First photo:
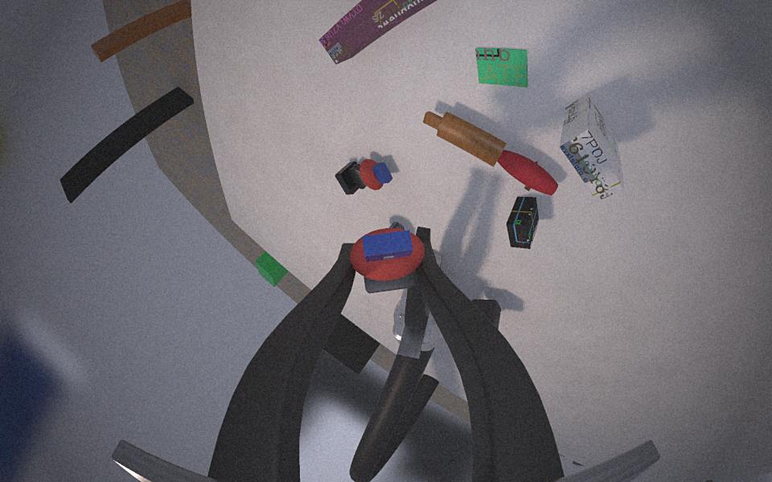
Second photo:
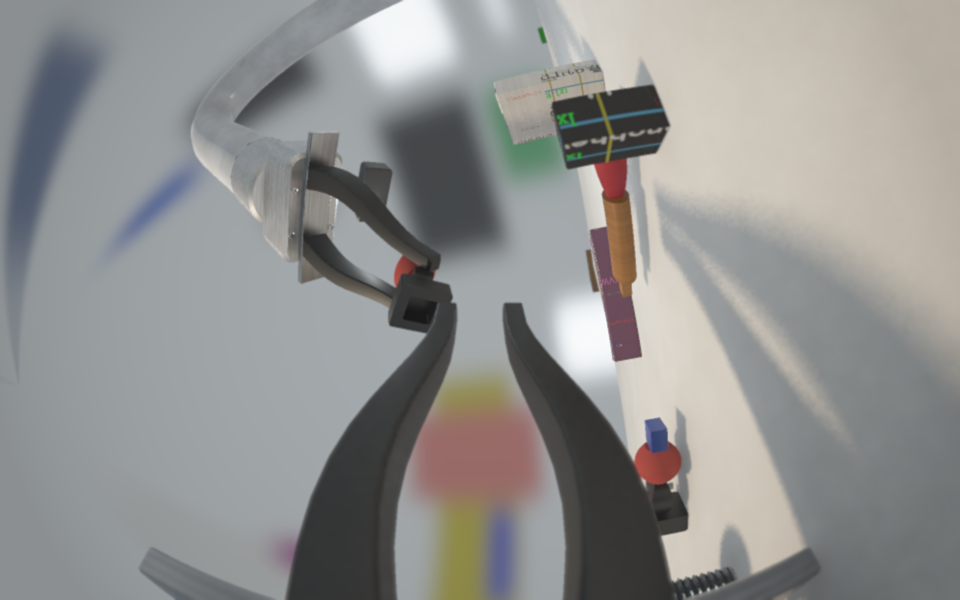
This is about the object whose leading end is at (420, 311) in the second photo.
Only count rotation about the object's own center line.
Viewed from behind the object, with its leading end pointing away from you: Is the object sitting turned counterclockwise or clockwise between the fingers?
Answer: counterclockwise
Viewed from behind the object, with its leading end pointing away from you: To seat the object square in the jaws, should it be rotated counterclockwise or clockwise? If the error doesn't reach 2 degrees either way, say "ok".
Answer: clockwise
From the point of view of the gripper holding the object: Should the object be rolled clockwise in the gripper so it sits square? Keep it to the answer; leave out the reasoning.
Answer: yes
